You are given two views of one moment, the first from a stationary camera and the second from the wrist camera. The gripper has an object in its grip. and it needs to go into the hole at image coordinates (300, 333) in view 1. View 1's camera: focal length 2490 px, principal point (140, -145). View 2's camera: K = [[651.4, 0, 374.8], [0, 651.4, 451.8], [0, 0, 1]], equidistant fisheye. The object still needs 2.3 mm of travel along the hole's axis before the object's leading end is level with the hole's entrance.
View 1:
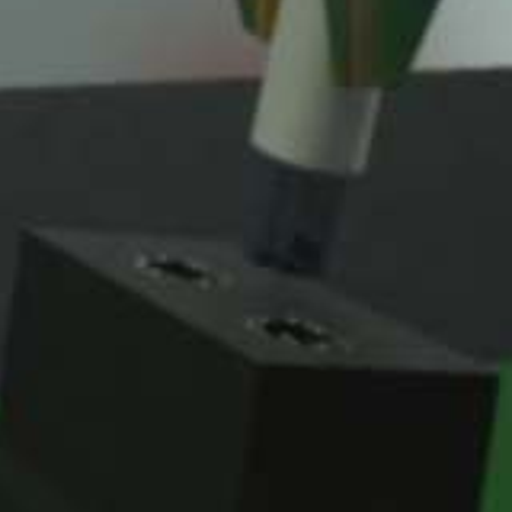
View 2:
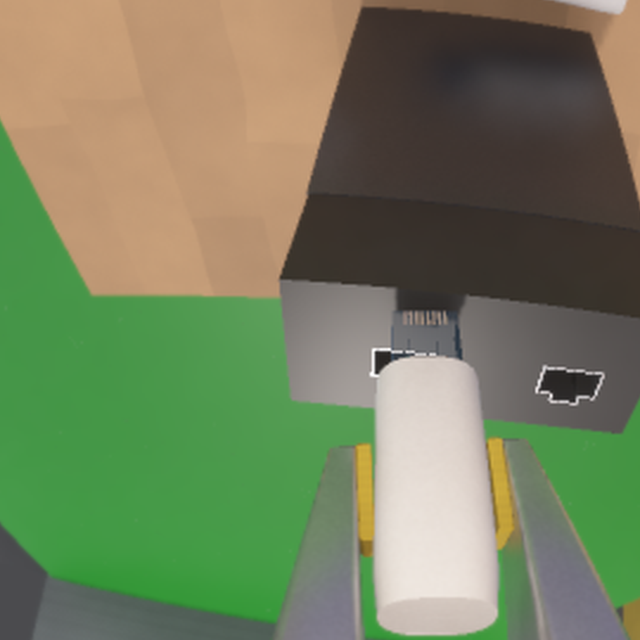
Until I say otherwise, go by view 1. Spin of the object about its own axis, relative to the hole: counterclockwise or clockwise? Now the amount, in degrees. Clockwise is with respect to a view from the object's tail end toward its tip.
counterclockwise, 2°
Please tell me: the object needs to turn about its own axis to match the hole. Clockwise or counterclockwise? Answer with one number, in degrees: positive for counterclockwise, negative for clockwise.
-2
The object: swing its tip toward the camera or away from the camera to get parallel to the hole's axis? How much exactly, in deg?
toward, 4°
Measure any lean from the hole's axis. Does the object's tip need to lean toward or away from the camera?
It needs to lean toward the camera.
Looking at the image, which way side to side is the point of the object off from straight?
Left
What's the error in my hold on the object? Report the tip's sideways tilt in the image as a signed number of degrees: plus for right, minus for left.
-4°
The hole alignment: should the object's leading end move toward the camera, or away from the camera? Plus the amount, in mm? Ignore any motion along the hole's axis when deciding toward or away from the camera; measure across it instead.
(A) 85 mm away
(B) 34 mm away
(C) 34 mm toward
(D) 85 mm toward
C
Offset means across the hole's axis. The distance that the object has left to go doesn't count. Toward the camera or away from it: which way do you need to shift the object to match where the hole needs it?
Toward
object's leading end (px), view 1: (282, 264)
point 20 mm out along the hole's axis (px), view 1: (324, 172)
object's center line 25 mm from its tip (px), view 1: (321, 87)
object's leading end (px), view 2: (423, 323)
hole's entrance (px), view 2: (569, 383)
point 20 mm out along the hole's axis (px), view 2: (578, 463)
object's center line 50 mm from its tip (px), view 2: (436, 575)
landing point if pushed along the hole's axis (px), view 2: (424, 315)
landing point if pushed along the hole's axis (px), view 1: (280, 281)
